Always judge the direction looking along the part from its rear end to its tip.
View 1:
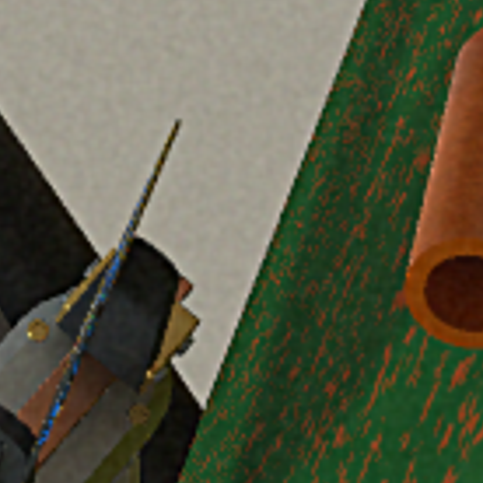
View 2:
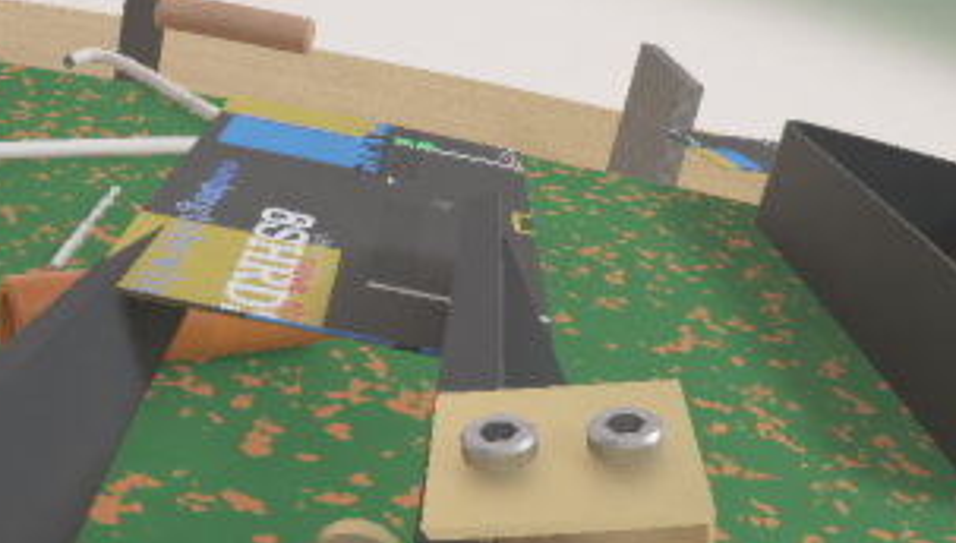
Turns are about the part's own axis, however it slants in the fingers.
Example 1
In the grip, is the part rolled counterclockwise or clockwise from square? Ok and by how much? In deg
17° clockwise

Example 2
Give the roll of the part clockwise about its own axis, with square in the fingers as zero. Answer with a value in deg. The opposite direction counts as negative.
17
